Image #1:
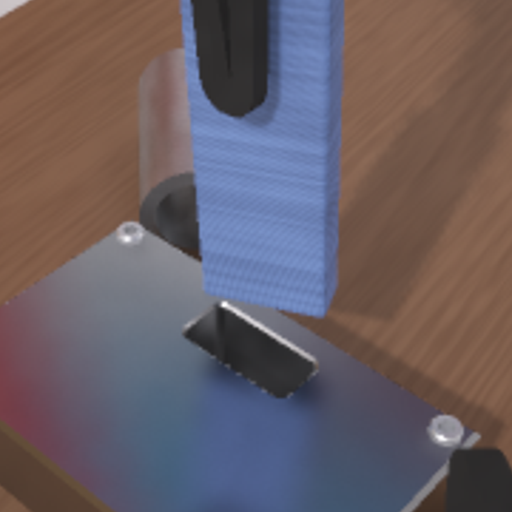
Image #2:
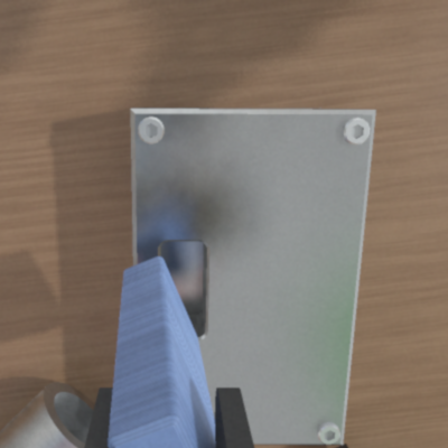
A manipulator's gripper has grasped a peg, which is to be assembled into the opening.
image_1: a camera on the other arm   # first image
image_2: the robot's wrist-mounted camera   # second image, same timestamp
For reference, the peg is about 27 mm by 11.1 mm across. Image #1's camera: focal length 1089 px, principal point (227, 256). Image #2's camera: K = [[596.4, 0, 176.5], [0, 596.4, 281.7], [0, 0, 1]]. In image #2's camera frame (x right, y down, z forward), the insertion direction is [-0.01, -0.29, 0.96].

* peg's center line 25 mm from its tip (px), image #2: (164, 346)
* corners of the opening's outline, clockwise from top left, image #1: (180, 331), (220, 301), (320, 364), (281, 399)
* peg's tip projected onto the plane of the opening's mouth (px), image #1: (267, 333)
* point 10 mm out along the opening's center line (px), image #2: (184, 302)
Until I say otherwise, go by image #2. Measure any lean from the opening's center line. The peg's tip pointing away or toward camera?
toward
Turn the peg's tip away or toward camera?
away
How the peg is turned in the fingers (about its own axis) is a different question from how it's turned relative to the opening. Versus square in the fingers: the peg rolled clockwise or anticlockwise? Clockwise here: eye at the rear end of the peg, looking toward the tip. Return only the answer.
anticlockwise
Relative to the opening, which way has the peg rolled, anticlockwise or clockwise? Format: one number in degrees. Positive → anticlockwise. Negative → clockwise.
+22
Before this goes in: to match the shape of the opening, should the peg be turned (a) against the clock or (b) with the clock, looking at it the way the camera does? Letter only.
b
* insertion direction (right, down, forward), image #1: [-0.02, 0.75, 0.66]
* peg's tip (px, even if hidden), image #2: (161, 305)
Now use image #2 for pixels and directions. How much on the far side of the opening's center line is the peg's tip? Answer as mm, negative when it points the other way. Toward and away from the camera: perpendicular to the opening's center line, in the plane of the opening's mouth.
-0.2
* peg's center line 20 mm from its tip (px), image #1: (268, 220)
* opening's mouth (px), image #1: (249, 348)
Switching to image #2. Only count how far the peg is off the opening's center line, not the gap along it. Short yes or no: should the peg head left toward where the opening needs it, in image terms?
No
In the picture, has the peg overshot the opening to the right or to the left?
It has overshot to the left.
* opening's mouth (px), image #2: (183, 291)
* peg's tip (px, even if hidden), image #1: (270, 292)
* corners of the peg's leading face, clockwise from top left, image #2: (127, 271), (159, 258), (193, 338), (163, 349)
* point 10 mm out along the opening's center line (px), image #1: (251, 315)
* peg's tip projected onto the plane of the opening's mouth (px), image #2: (162, 291)
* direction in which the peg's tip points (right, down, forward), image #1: [0.05, 0.75, 0.66]
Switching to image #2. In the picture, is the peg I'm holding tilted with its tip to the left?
Yes
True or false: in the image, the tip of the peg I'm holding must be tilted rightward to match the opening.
True
